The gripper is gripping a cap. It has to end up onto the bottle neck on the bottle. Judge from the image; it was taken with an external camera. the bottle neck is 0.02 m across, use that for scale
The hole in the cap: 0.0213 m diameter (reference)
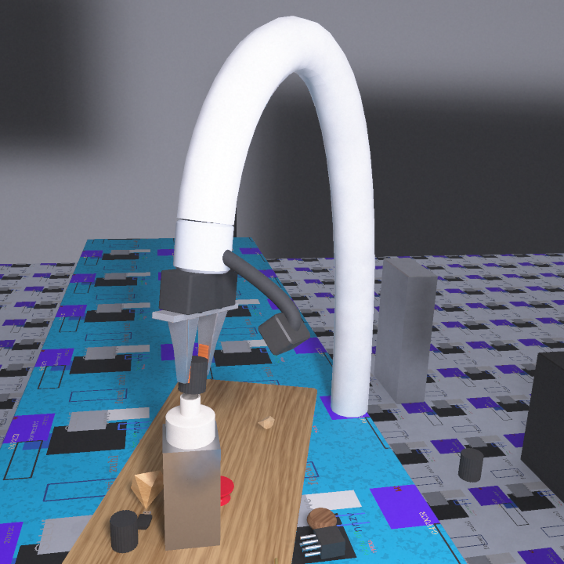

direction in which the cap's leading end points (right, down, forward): [-0.09, 0.99, 0.13]
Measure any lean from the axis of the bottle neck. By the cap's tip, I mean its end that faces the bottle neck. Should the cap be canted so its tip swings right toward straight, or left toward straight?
Right
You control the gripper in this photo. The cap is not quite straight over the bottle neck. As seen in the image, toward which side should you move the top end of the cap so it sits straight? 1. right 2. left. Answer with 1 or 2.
2
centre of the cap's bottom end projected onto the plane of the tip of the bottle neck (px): (191, 397)
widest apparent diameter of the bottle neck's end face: 20 px
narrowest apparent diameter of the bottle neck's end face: 9 px
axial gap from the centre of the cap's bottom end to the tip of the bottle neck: 8.7 mm
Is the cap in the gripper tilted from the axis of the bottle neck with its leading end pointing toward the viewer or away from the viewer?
toward
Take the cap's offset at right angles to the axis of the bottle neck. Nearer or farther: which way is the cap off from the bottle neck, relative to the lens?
Nearer
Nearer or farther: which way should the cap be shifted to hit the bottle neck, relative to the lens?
Farther
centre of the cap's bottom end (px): (191, 389)
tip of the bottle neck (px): (190, 396)
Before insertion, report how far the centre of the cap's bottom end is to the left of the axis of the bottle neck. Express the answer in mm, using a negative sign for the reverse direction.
-1.6
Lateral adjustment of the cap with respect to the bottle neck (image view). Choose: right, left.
Left
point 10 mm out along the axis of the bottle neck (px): (190, 386)
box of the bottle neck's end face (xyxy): [180, 391, 200, 400]
